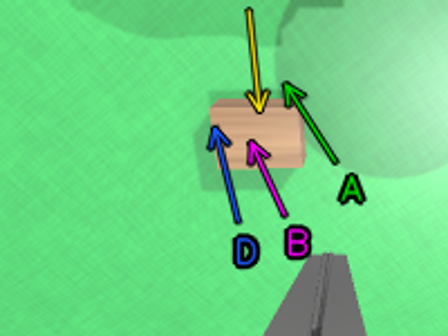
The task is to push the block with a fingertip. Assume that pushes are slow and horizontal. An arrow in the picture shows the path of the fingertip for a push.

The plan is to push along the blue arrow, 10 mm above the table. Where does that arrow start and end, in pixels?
From (238, 221) to (215, 128)

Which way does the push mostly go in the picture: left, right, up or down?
up

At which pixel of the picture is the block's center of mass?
(260, 133)

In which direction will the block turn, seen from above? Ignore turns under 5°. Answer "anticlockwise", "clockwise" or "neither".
clockwise
